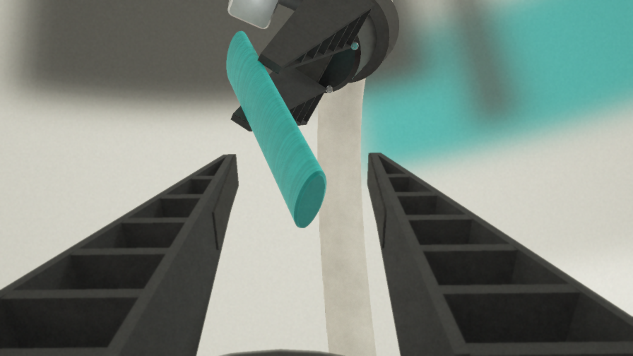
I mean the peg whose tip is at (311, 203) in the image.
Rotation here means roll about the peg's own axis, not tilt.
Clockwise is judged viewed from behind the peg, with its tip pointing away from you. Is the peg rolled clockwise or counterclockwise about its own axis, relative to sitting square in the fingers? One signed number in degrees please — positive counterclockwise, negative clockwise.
-16
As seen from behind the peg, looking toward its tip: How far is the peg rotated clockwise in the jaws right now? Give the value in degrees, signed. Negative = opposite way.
16
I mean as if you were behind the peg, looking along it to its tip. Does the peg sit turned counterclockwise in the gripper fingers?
no
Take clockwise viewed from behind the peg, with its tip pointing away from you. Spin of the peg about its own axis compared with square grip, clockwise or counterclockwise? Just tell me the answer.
clockwise
